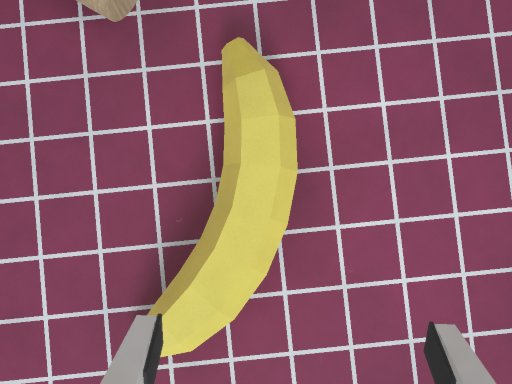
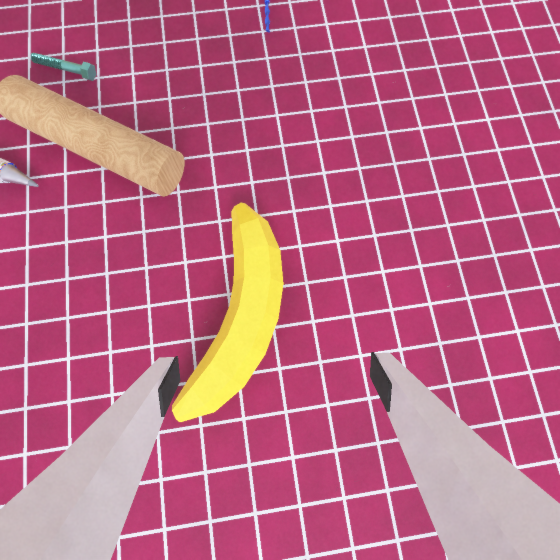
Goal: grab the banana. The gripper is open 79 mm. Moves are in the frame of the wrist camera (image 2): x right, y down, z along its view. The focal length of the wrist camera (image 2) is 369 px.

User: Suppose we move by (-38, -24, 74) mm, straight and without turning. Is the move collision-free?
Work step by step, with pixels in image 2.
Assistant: Path of the gripper's tip: (275, 366) to (214, 298)
Height above the table: 117 mm to 51 mm
Nothing is in the way.
Answer: Yes

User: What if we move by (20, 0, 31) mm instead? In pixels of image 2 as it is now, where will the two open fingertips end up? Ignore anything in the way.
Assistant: (236, 353) and (394, 350)

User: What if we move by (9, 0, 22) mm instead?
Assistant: (210, 357) and (377, 353)

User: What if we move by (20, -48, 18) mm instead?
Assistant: (233, 254) and (403, 251)

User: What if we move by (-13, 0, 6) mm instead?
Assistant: (153, 364) and (337, 361)

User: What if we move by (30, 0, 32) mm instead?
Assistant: (257, 352) and (414, 349)

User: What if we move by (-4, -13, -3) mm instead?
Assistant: (166, 338) and (361, 334)

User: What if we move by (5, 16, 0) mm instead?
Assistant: (191, 406) and (382, 402)

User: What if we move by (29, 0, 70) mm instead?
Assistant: (258, 340) and (389, 337)
